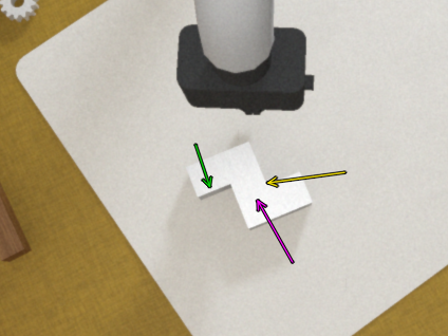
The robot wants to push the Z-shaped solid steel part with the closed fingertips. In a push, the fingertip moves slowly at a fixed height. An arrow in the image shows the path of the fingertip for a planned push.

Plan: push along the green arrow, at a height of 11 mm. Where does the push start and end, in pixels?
From (195, 144) to (209, 186)

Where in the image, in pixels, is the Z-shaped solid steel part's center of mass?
(249, 186)

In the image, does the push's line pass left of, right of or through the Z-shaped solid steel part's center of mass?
Left of it

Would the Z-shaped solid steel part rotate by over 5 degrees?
Yes.
